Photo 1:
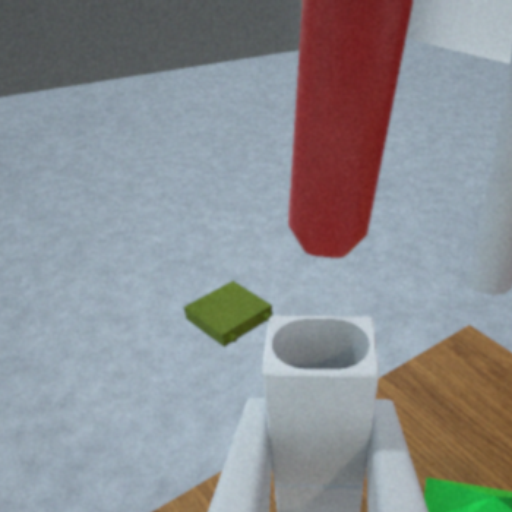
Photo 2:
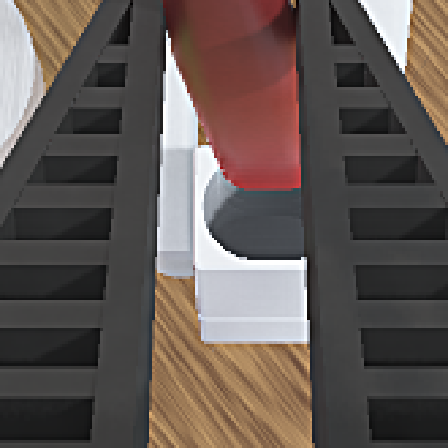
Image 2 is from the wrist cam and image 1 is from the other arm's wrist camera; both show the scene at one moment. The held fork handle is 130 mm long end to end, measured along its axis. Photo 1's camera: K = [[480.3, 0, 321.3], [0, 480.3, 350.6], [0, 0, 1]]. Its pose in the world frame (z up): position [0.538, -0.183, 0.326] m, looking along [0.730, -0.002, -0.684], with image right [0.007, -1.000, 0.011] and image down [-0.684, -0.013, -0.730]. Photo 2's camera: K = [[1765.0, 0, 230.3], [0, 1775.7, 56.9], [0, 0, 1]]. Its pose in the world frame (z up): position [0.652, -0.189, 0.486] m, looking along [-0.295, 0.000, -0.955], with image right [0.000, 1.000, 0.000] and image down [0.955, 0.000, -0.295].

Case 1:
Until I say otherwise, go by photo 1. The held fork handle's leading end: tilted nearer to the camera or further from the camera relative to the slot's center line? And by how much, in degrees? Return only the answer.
0°
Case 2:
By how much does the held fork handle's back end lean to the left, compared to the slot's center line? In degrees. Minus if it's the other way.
-6
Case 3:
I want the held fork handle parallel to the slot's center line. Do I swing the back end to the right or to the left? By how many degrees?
Left, 6°
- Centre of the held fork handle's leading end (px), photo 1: (325, 249)
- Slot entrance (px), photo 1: (320, 342)
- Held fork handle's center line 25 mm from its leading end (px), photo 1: (348, 68)
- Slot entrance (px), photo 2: (273, 206)
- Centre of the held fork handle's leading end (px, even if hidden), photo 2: (273, 164)
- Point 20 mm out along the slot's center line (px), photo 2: (277, 166)
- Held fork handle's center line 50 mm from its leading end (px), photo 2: (232, 25)
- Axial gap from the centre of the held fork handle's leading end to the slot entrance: 20 mm
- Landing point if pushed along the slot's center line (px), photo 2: (269, 205)
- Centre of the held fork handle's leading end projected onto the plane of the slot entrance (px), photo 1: (323, 343)
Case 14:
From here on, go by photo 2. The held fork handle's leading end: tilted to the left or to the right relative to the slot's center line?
Right
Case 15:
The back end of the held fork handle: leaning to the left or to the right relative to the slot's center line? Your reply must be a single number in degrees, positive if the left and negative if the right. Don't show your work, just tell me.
6
